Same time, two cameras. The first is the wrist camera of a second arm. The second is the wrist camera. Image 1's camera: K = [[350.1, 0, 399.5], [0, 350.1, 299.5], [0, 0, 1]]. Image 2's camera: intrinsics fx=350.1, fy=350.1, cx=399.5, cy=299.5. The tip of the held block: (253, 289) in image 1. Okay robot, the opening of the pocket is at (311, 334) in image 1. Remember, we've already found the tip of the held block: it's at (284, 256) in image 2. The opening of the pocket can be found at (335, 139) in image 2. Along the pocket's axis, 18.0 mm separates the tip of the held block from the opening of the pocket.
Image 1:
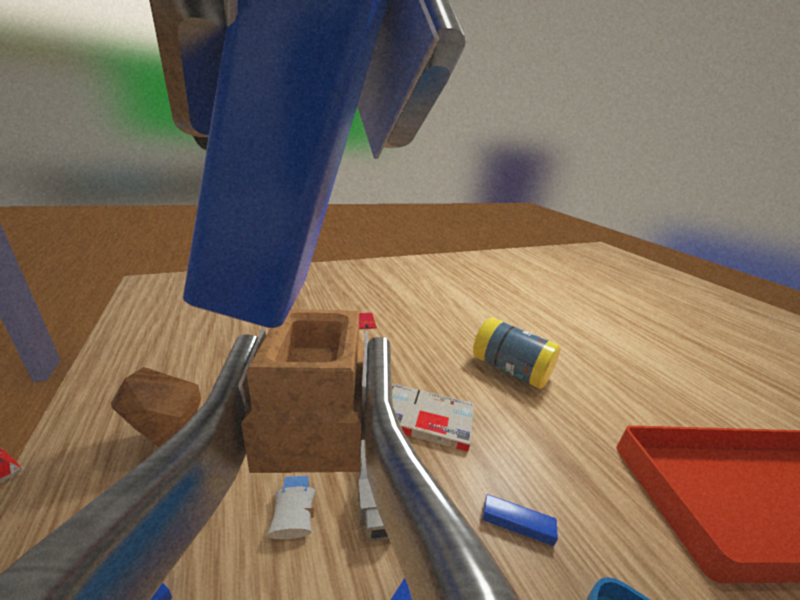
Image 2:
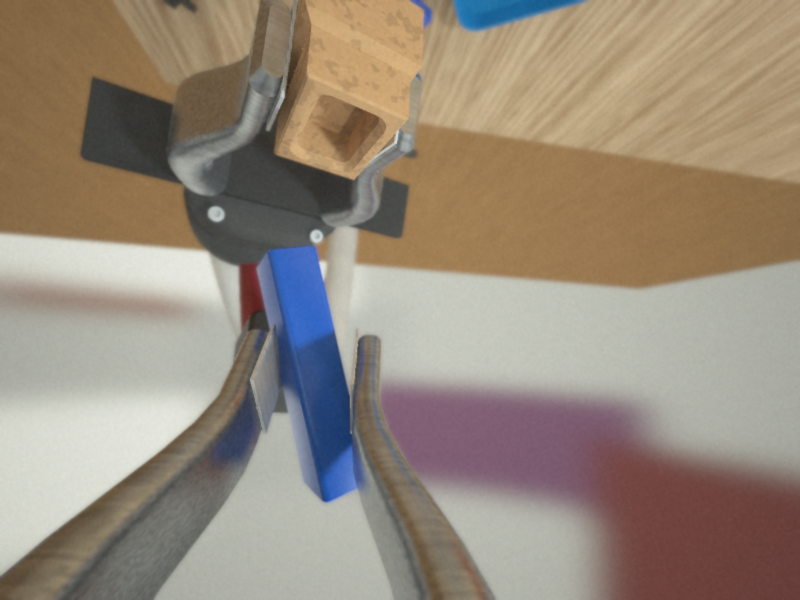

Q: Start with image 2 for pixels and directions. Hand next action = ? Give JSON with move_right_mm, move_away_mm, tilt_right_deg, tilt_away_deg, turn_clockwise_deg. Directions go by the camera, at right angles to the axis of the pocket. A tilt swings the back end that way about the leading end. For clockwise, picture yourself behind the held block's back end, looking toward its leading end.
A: {"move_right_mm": 7.7, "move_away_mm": -19.6, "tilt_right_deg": -17, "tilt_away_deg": -4, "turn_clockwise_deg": 0}
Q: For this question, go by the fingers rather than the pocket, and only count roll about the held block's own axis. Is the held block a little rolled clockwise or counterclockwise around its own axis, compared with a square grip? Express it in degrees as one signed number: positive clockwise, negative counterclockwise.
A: 26
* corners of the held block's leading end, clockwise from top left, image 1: (176, 303), (235, 257), (306, 280), (279, 333)
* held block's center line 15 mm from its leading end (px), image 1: (283, 167)
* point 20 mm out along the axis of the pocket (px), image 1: (307, 234)
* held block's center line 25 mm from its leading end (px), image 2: (309, 366)
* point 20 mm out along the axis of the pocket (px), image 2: (327, 240)
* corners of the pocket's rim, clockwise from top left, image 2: (321, 97), (382, 124), (346, 169), (294, 152)
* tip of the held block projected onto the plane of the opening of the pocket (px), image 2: (292, 183)
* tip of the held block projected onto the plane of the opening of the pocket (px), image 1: (267, 405)
